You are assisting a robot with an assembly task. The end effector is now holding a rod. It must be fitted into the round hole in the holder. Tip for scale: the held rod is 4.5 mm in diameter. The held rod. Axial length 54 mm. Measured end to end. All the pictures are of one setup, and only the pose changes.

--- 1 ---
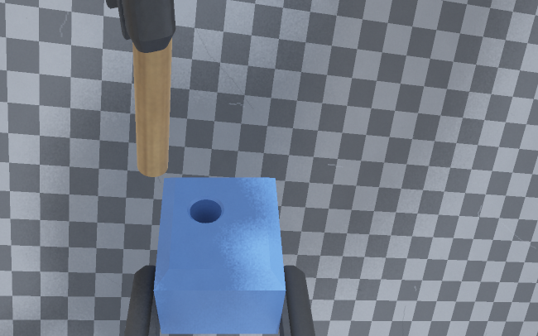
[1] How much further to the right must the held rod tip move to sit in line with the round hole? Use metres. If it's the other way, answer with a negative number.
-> 0.0078
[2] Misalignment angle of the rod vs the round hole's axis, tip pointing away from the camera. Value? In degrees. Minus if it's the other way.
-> 4
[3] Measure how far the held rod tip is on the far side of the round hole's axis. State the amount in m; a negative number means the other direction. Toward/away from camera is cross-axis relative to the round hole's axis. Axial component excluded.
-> -0.0013
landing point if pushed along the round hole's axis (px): (159, 218)

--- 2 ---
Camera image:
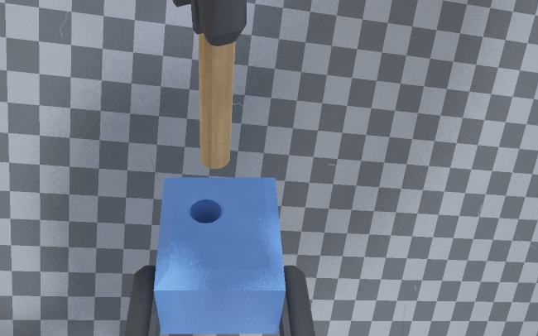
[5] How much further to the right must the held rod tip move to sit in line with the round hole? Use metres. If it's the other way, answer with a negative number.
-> -0.0017
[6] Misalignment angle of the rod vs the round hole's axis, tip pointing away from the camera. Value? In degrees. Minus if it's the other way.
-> 3
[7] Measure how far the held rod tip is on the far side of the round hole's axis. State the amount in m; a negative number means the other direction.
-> 0.0011
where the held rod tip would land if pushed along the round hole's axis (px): (215, 204)

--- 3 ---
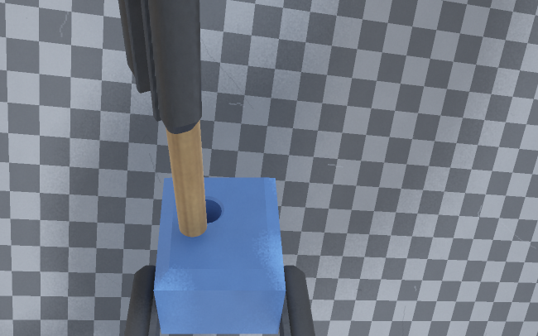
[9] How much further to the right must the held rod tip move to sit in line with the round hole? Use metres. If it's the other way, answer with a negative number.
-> 0.0022
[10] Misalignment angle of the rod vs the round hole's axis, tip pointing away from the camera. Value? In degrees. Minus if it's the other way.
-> -1
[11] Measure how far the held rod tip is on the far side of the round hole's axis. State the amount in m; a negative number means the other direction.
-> -0.0047
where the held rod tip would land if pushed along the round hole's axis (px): (193, 231)

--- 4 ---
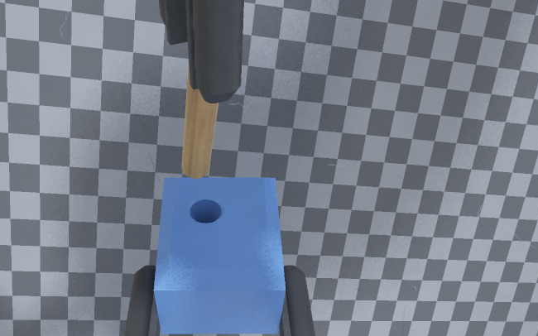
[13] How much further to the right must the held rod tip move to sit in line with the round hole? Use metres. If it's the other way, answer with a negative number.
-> 0.0015
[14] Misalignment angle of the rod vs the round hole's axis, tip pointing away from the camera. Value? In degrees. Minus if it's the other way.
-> 10
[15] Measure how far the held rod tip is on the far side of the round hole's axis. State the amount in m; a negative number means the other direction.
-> 0.0039
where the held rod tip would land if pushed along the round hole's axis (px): (196, 193)

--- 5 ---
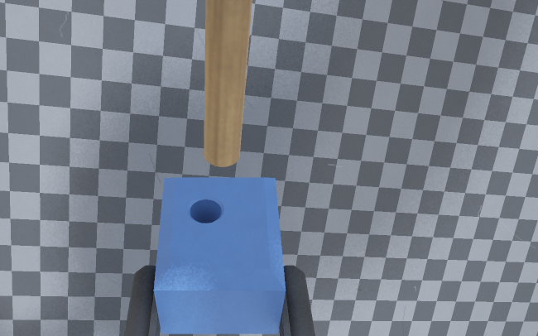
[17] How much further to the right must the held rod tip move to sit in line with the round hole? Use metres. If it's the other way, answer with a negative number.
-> -0.0024
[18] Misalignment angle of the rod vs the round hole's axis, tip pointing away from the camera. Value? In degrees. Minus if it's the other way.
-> -2
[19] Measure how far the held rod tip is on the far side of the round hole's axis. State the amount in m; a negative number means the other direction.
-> -0.0096
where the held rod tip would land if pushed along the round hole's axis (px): (221, 254)

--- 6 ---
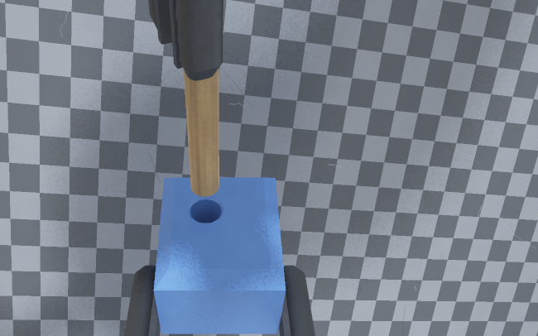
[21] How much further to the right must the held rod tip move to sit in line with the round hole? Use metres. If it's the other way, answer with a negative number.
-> 0.0000
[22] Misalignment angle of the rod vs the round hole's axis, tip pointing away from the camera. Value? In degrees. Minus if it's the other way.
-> 0
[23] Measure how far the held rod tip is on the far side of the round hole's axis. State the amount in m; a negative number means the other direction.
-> 0.0000
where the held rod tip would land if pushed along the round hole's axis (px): (205, 209)
